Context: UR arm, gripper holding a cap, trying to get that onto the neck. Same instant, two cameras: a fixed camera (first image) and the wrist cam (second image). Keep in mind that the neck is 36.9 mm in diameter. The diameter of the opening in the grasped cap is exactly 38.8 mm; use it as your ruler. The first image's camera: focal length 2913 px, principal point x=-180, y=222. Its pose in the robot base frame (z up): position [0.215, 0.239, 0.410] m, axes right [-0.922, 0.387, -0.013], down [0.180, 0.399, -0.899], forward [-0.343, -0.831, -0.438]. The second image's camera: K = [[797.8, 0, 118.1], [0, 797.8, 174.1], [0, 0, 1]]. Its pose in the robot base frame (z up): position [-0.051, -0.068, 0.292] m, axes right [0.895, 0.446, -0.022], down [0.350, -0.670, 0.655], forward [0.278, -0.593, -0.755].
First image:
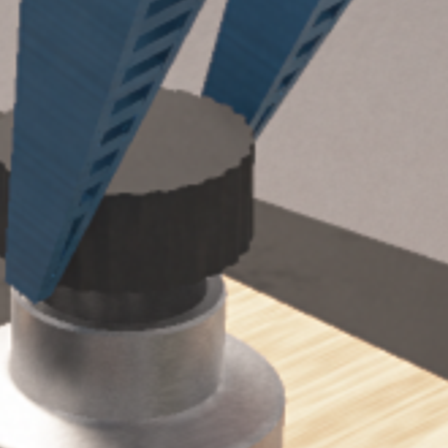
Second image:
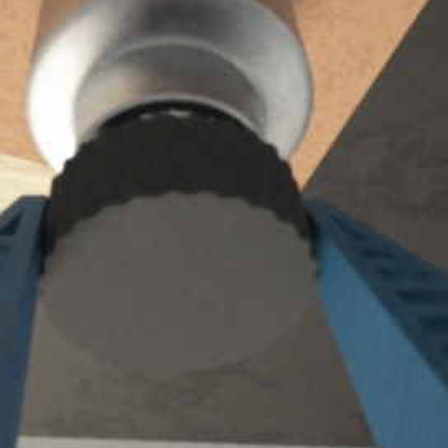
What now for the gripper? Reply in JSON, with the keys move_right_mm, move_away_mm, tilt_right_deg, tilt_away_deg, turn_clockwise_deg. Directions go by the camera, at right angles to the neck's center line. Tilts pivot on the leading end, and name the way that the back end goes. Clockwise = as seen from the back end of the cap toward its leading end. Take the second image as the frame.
{"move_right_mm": 0.0, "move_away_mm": 0.0, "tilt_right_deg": -1, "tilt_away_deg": -2, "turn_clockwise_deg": 0}
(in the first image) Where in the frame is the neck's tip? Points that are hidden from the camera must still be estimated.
x=119, y=282
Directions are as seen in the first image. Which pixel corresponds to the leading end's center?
x=120, y=233
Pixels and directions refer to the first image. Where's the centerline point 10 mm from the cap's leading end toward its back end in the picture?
x=120, y=180
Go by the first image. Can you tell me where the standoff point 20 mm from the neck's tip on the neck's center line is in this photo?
x=122, y=176
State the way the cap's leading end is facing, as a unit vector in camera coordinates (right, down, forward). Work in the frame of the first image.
[0.05, 0.90, 0.44]
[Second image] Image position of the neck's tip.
x=170, y=177
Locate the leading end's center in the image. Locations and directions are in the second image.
x=172, y=212
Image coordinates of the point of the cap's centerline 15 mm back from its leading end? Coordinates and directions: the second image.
x=177, y=278
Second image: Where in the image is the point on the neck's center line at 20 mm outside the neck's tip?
x=174, y=256
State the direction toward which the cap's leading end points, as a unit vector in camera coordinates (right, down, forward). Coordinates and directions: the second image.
[0.00, -0.68, 0.74]
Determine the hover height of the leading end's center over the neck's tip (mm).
9.3 mm
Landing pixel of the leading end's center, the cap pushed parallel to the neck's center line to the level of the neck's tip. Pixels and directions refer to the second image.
x=170, y=177
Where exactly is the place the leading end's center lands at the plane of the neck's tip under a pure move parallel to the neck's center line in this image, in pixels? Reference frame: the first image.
x=119, y=282
